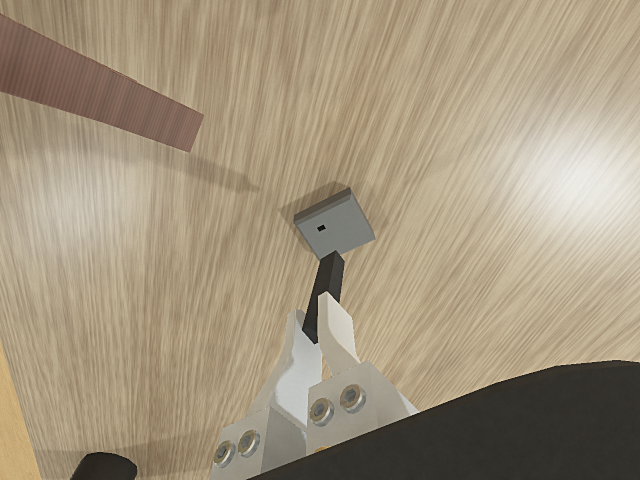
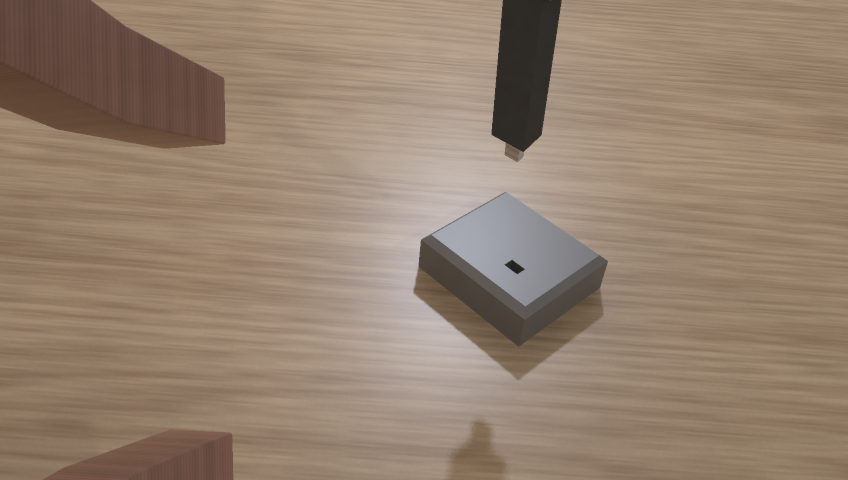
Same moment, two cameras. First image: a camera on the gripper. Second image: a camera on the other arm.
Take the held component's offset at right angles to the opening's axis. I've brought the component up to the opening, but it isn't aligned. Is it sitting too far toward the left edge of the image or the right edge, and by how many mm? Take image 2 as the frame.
The left edge, 5 mm
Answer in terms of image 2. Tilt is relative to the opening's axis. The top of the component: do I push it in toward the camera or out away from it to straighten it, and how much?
Out away from the camera, 9 degrees
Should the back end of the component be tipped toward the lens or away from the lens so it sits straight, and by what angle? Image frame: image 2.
Away from the lens, 9°
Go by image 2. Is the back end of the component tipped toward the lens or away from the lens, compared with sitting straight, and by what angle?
Toward the lens, 9°
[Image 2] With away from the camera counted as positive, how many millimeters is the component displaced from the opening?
4 mm
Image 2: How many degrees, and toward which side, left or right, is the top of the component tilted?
2 degrees, left
